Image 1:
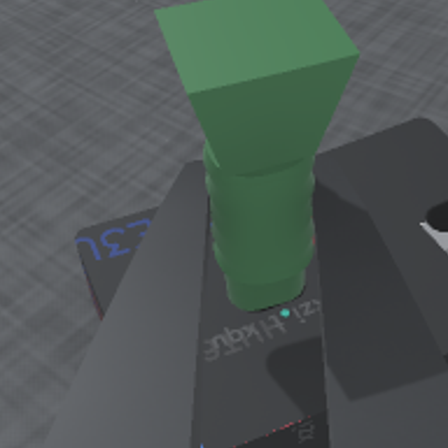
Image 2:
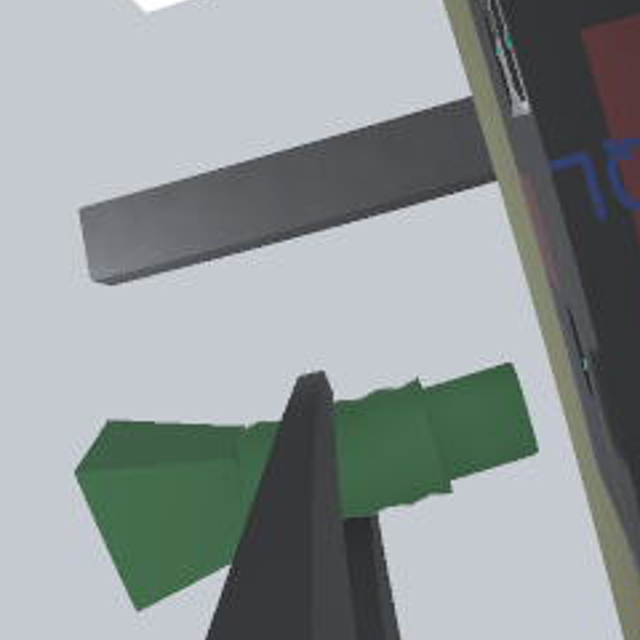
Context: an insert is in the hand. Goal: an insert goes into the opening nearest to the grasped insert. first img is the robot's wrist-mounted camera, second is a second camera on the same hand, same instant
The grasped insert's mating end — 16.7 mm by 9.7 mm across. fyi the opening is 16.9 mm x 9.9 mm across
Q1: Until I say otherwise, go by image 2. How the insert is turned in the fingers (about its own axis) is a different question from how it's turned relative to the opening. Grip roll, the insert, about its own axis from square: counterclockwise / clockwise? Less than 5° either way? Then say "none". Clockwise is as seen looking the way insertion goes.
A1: counterclockwise

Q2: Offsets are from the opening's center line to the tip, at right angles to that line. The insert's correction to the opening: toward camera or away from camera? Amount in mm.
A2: Away from camera, 6.7 mm.

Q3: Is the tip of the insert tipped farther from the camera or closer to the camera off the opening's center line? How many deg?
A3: farther, 4°

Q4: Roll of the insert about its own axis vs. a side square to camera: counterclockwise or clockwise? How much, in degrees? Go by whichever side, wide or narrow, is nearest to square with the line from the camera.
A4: clockwise, 24°

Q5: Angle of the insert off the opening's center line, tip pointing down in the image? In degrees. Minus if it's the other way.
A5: -2

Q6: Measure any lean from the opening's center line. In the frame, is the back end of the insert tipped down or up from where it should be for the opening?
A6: down
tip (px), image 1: (266, 289)
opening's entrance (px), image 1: (269, 290)
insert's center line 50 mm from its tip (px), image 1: (257, 125)
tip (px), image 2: (525, 407)
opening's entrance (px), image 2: (580, 352)
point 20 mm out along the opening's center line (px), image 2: (467, 385)
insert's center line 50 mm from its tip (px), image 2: (233, 488)
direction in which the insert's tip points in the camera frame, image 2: [0.96, -0.29, 0.00]
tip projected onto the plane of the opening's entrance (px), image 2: (593, 388)
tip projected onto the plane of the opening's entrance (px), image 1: (268, 320)

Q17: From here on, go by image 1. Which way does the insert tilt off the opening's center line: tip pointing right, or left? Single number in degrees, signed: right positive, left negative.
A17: -1

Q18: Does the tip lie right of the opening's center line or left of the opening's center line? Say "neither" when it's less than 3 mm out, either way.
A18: neither
